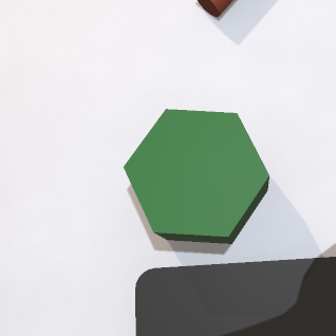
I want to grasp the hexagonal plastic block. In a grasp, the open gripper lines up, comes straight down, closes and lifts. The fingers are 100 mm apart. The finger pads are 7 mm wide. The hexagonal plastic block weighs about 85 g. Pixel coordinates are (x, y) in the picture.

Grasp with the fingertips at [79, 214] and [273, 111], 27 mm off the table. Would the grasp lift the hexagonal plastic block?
Yes
